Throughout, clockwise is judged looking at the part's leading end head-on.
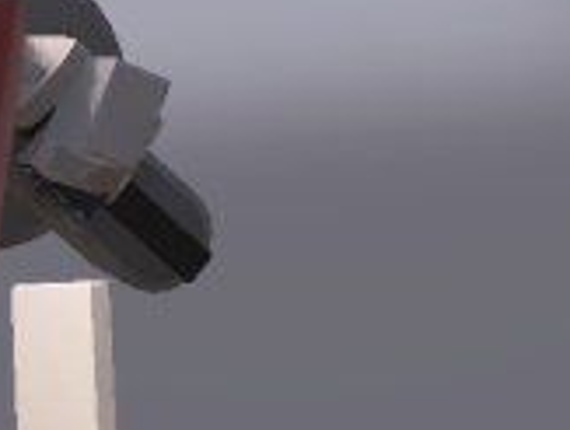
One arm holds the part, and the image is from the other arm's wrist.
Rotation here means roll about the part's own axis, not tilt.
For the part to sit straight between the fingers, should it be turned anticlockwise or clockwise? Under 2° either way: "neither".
Clockwise
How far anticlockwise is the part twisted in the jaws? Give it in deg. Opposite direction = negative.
18.8
